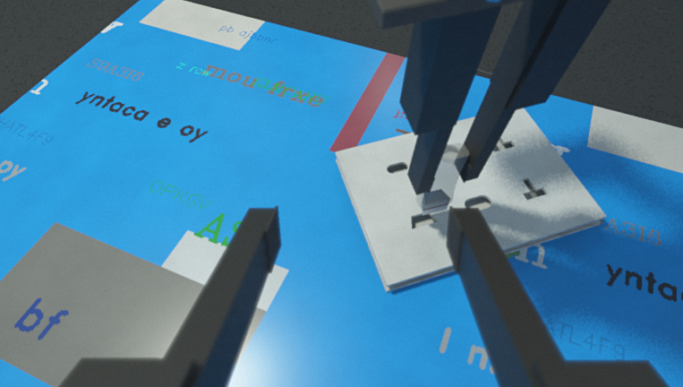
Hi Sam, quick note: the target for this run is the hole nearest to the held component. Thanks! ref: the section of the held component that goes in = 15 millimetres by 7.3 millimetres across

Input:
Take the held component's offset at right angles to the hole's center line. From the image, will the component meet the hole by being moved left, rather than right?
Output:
Yes
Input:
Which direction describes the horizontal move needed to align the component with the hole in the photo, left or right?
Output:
Left
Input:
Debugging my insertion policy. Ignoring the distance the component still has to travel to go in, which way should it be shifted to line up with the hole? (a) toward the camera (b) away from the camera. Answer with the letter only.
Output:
a
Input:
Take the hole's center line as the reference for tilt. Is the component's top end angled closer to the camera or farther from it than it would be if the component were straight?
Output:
It's angled farther from the camera.
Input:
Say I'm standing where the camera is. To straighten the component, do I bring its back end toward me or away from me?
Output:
Toward
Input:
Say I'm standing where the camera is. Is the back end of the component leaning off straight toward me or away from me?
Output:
Away
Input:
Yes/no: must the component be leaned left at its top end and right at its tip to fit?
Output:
yes
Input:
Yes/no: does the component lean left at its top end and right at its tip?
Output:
no
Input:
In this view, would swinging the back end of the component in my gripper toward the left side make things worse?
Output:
No
